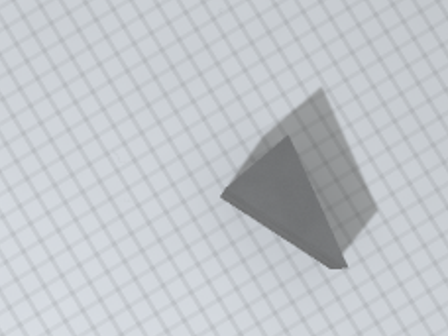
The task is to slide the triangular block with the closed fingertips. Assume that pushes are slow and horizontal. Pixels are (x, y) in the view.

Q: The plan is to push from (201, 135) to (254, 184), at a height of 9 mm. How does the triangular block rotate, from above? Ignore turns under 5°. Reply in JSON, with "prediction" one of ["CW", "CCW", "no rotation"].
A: {"prediction": "no rotation"}
